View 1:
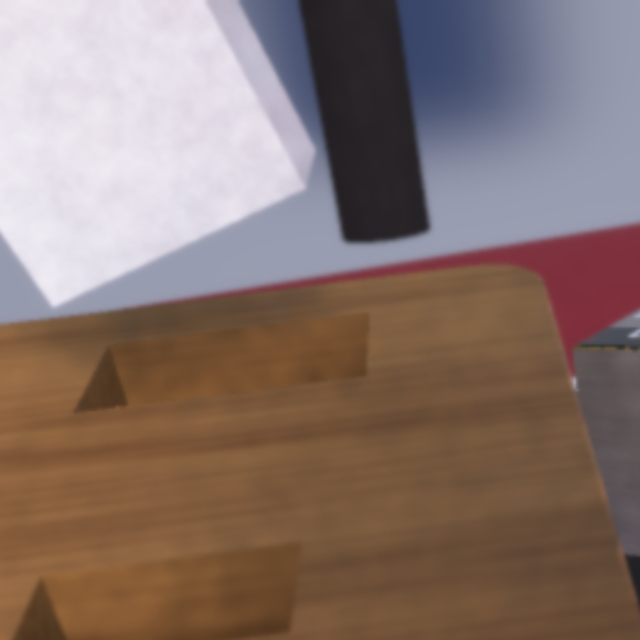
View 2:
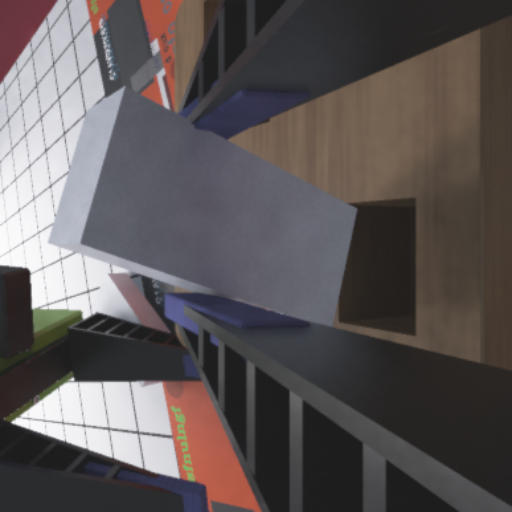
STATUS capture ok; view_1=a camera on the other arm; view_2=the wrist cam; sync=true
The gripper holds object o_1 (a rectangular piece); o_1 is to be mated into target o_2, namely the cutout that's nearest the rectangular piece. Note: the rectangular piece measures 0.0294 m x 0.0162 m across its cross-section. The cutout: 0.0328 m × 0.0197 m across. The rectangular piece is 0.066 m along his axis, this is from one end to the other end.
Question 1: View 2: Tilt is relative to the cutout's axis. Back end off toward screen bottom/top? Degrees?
Toward screen top, 17.3°
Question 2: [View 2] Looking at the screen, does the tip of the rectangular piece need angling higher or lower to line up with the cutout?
Higher
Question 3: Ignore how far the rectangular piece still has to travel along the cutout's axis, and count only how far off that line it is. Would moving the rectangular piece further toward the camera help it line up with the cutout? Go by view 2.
Yes
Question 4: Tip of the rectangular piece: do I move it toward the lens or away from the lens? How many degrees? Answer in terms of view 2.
Toward the lens, 2.5°
